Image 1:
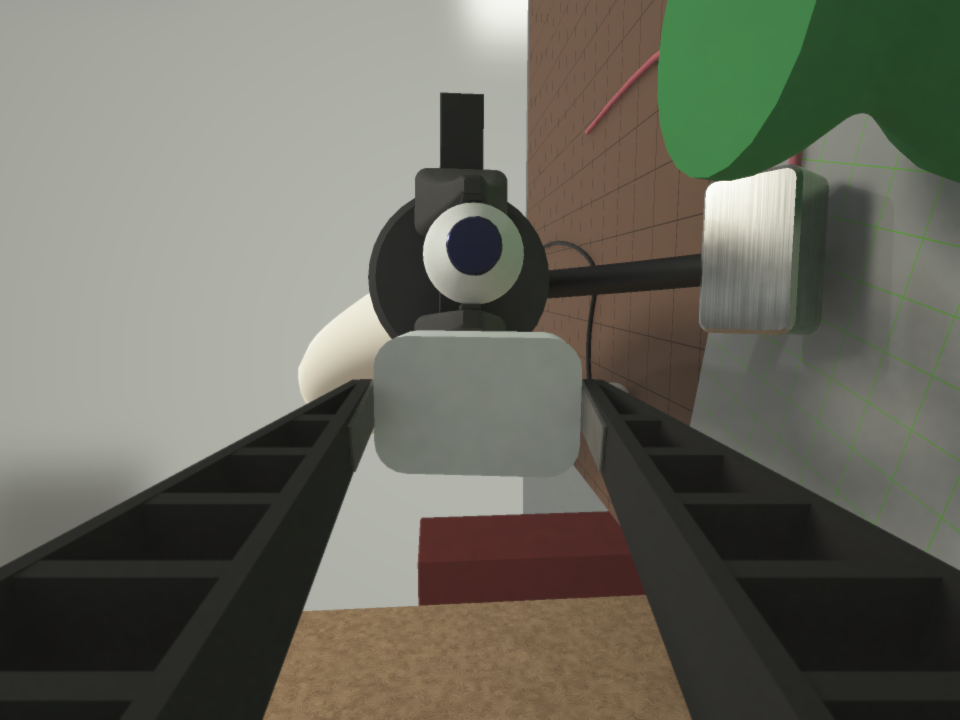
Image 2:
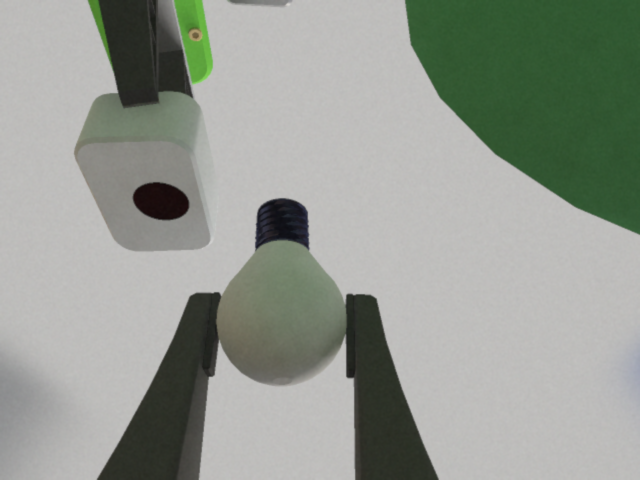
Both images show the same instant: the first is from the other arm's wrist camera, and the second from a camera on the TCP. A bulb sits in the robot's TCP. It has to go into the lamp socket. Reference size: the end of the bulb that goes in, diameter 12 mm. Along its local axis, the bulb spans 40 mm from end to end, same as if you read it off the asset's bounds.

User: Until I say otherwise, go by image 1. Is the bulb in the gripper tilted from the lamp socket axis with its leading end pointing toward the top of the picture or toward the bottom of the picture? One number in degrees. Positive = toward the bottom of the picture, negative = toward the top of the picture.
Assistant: -0.1
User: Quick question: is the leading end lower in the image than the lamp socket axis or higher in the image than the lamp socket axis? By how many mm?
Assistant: higher, 27.4 mm
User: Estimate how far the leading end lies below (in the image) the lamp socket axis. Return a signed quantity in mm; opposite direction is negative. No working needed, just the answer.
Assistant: -27.4
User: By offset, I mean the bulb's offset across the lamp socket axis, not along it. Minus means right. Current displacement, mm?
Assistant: 1.5 mm
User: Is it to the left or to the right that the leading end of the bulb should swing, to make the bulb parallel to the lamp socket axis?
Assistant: left
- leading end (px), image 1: (474, 244)
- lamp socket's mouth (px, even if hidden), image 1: (480, 379)
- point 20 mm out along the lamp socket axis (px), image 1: (484, 366)
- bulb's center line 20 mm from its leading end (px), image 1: (473, 252)
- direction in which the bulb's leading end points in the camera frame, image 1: [0.01, 0.11, -0.99]
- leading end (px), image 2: (282, 213)
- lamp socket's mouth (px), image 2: (161, 202)
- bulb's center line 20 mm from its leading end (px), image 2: (282, 288)
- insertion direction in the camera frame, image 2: [-0.05, -0.77, 0.64]
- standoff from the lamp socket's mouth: 3.2 mm
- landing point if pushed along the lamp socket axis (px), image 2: (282, 203)
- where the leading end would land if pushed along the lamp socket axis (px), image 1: (473, 243)
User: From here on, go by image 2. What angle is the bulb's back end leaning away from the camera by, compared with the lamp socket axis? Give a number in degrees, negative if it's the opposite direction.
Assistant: 3.6
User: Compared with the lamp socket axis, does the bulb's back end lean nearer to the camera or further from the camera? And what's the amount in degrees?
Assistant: further, 3.6 degrees
